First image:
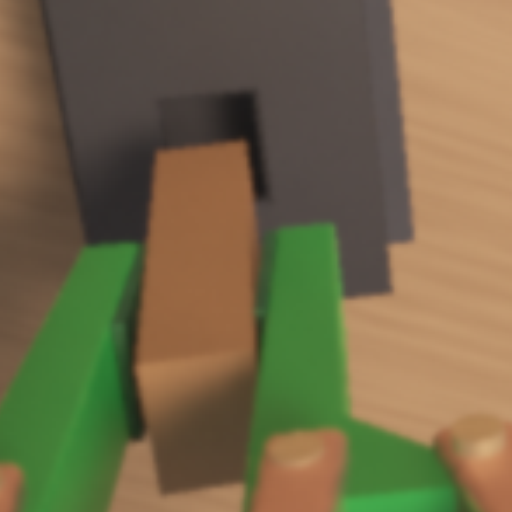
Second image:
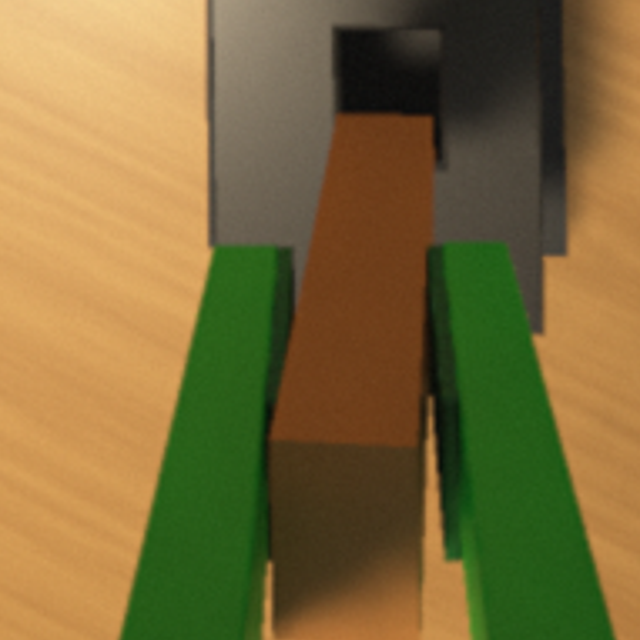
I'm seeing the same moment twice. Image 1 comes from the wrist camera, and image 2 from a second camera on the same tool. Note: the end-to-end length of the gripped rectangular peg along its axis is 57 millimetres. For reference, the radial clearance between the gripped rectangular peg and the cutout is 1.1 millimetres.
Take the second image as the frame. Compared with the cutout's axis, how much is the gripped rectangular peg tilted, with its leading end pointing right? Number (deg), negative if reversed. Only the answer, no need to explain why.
1

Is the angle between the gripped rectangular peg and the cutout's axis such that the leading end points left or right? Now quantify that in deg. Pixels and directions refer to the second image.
1° right

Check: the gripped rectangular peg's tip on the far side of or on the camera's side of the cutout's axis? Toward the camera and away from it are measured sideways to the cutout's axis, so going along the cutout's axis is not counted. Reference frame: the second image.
Far side
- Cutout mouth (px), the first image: [213, 154]
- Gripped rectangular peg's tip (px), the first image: [208, 199]
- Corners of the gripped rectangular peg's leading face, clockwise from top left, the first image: [157, 152], [244, 141], [258, 244], [174, 255]
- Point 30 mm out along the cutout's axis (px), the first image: [208, 241]
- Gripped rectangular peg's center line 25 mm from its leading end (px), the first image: [207, 282]
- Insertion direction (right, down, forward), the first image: [-0.14, -0.36, 0.92]
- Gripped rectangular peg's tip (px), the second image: [385, 180]
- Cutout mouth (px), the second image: [389, 98]
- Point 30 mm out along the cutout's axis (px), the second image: [381, 216]
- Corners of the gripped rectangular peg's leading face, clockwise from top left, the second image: [336, 114], [432, 116], [434, 247], [338, 243]
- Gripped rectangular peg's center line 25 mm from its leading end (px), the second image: [371, 303]
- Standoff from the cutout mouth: 19 mm
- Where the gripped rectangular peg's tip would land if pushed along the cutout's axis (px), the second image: [390, 107]
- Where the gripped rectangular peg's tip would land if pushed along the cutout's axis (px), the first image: [212, 146]
